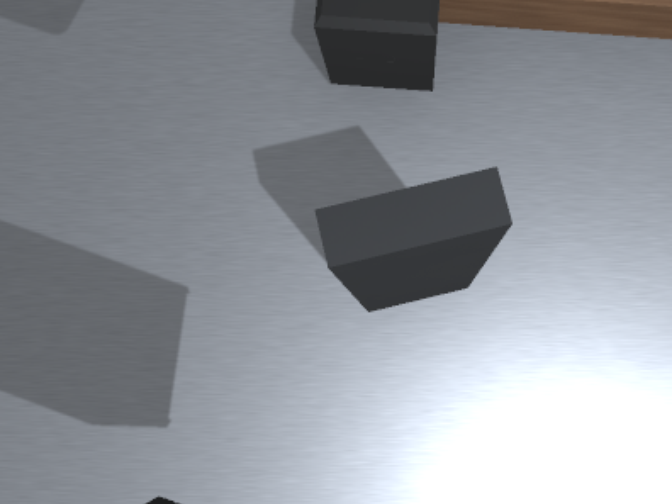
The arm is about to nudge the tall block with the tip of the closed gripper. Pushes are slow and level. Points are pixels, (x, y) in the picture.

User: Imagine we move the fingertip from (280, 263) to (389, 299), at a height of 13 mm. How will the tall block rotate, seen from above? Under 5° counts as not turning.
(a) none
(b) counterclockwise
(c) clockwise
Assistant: b
